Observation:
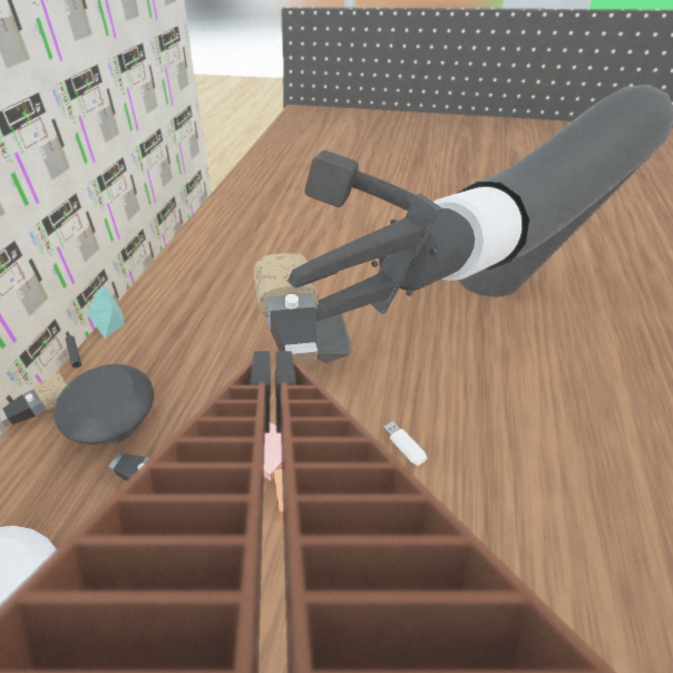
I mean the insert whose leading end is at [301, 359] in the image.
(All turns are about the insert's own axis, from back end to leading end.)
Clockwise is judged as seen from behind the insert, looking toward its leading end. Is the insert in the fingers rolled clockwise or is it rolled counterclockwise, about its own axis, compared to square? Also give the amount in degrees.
12.2° clockwise
